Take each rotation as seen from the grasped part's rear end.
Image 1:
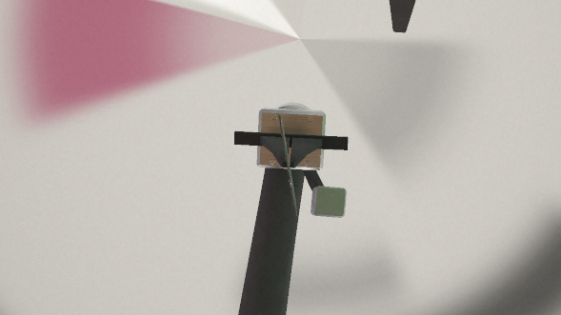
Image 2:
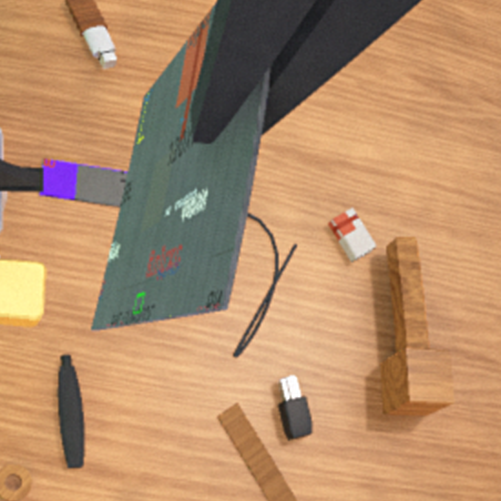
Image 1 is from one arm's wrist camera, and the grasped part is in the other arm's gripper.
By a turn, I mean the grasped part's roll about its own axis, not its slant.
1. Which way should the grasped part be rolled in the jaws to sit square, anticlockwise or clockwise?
Anticlockwise
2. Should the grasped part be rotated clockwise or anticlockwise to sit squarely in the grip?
Anticlockwise
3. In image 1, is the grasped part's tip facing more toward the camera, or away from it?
Toward
